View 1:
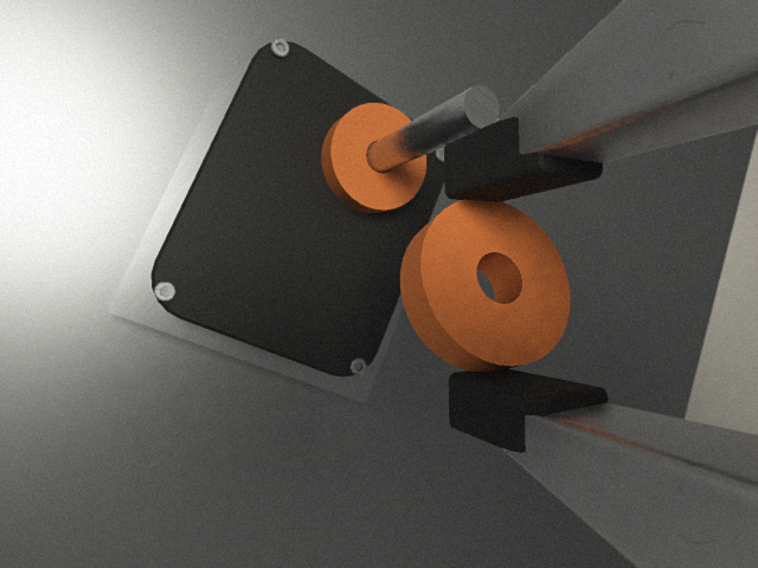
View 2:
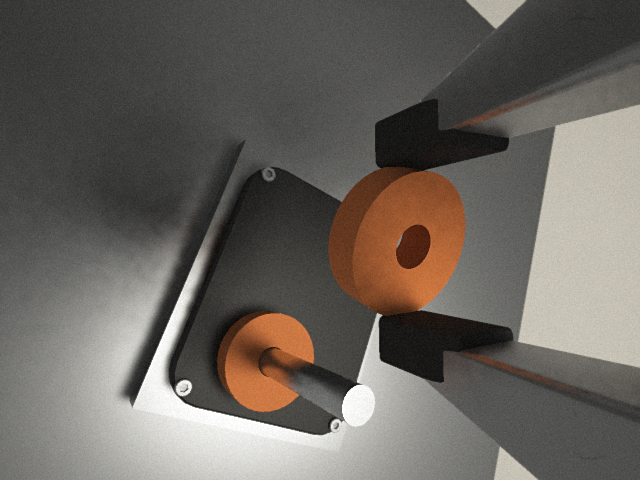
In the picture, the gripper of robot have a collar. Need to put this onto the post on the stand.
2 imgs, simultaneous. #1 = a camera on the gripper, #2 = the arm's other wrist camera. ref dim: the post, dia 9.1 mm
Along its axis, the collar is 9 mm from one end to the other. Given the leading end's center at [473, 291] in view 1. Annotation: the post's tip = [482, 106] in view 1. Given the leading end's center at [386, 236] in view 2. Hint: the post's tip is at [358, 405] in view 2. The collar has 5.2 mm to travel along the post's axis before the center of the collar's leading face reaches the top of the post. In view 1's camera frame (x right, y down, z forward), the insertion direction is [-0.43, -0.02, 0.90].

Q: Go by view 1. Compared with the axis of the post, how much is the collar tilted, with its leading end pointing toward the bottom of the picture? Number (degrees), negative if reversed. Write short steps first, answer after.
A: Leading end at [473, 291]
10 mm back along its center line: [503, 275]
If it were straight, that would be at [507, 293]
The difference has a component of 17.6 px toward the top of the picture
At about 5.53 px/mm, that's 17.6 / 5.53 = 3.2 mm
Its rear end leans asin(3.2 / 10) = 19° that way, so its leading end points toward the bottom of the picture
Answer: +19
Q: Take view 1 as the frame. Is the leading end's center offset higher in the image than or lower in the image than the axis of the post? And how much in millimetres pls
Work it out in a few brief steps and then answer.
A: Leading end at [473, 291], post at [482, 106]
Gap along the axis ≈ 5.2 mm
Pushed straight on, it lands at [458, 290]
Its miss has a component of 173.8 px toward the bottom of the picture
Scale that way ≈ 4.86 px/mm
Offset = 173.8 / 4.86 = 35.8 mm
Answer: lower, 35.8 mm
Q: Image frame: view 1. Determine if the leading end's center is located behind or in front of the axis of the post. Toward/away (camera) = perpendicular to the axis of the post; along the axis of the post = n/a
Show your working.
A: View 1: leading end at [473, 291], post at [482, 106]
View 2: leading end at [386, 236], post at [358, 405]
Let g be the gap along the axis, d the offset away from view 1's camera, and s the offset downward in view 1
s ≈ 35.8 mm
In view 1 it looks -14.3 mm out along the axis: 0.66 g + 0.73 d - 0.19 s = -14.3
In view 2 it looks -8.6 mm out along the axis: 0.64 g - 0.53 d - 0.56 s = -8.6
Solving: g = 5.4 mm, d = -15.1 mm
Answer: in front
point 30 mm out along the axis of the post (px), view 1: [603, 46]
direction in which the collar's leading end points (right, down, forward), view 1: [-0.37, 0.30, 0.88]
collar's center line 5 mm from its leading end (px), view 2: [401, 242]
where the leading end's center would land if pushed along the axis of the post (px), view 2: [372, 237]
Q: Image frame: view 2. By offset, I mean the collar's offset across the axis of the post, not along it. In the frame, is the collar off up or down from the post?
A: up
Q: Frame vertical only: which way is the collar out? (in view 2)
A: Toward the top
